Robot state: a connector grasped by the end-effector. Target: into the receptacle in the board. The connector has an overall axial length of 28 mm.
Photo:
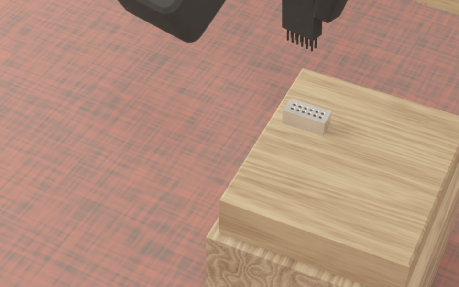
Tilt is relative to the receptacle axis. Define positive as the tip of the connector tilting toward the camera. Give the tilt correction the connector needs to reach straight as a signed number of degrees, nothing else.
-4
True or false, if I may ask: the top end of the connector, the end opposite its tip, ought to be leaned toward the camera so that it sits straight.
True
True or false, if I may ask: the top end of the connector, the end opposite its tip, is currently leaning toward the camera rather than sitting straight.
False
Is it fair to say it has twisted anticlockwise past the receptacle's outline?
No
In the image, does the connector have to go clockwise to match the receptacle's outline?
No.
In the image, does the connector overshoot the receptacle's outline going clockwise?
Yes.
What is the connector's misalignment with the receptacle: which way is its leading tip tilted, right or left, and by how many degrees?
Right, 4 degrees
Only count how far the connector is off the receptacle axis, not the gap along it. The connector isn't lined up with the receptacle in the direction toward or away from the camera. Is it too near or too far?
Too far
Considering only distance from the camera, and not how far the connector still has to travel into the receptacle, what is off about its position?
It is too far from the camera
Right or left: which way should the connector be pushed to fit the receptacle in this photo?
It should be pushed to the right.
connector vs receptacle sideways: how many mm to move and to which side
5.2 mm, right
